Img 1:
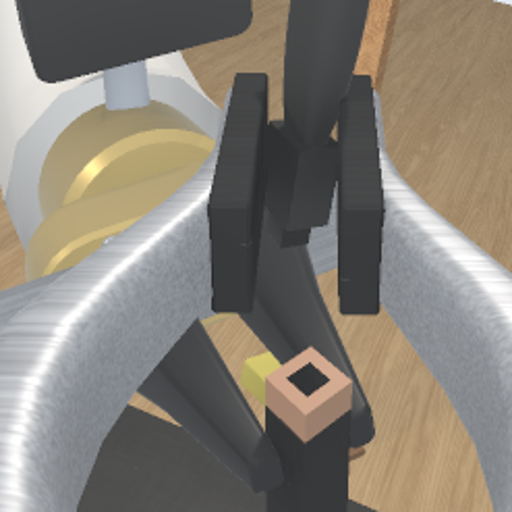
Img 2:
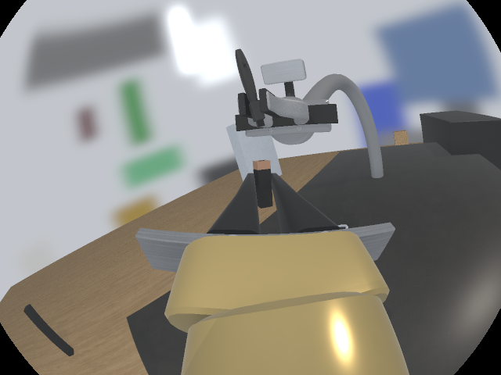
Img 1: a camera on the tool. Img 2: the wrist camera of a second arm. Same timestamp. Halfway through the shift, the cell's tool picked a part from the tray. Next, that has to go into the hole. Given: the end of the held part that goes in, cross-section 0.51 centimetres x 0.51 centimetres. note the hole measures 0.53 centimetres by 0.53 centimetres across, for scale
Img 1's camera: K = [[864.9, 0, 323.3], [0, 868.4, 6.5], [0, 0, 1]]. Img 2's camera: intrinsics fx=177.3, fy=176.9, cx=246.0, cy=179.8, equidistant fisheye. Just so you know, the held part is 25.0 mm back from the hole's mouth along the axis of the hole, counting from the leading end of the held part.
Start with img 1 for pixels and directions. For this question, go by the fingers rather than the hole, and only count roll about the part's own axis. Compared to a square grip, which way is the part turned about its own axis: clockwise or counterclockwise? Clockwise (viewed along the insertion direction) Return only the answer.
Counterclockwise

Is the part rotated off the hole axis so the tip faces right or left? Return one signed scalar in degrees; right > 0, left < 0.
-9

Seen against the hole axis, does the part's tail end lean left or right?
Right

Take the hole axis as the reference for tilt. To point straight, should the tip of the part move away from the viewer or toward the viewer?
away

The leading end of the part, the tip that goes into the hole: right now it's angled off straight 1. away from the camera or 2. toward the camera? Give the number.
2

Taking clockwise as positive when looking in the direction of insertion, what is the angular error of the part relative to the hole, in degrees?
14°

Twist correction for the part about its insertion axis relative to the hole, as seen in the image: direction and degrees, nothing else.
counterclockwise 14°

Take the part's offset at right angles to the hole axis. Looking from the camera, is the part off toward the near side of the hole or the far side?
Far side

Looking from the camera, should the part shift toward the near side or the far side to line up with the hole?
Near side
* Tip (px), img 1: (286, 238)
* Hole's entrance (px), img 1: (308, 379)
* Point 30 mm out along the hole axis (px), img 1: (310, 230)
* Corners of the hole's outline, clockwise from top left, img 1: (286, 378), (309, 362), (330, 380), (307, 397)
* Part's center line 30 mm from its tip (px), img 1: (318, 62)
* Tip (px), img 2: (261, 126)
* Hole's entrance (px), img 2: (261, 160)
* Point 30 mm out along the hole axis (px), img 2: (258, 121)
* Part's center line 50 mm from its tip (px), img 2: (242, 64)
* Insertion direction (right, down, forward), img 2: [0.08, 0.98, 0.19]
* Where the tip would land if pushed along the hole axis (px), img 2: (263, 161)
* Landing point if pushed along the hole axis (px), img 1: (287, 358)
